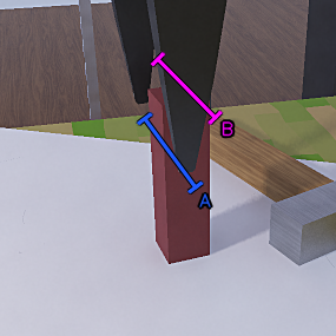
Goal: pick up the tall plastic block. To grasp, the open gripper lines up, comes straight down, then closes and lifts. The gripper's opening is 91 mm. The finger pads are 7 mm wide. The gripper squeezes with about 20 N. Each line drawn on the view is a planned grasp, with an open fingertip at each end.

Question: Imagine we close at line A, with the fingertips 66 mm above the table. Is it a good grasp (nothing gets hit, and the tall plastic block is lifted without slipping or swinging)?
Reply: Yes
